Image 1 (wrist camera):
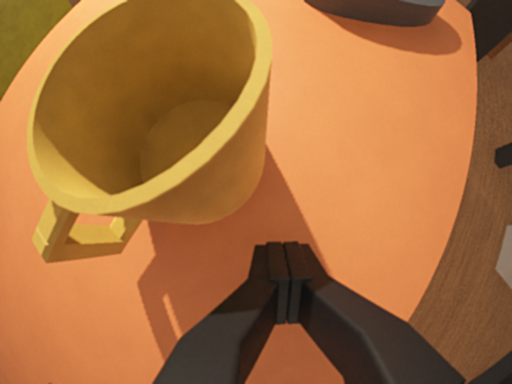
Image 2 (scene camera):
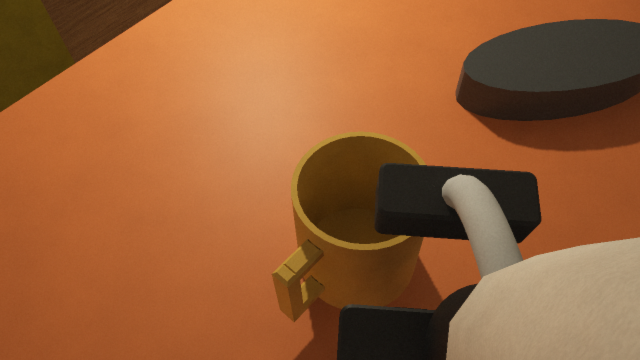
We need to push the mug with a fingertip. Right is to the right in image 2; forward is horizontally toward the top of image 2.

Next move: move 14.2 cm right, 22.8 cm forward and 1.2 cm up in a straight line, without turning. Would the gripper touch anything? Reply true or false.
true
